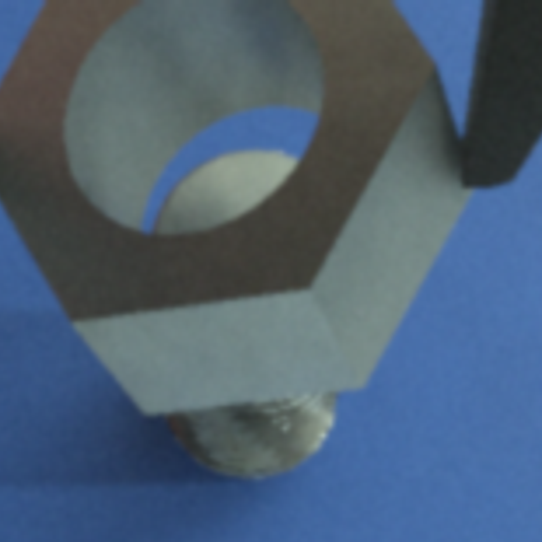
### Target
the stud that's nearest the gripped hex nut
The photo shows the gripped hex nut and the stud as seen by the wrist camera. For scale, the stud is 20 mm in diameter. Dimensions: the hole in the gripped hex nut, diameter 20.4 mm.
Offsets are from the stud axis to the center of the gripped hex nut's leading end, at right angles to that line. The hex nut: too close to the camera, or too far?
Too close
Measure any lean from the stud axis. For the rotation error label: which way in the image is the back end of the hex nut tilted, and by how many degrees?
Left, 18°
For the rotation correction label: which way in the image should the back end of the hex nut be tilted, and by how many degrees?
Right, 18°
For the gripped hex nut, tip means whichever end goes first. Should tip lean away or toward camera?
away
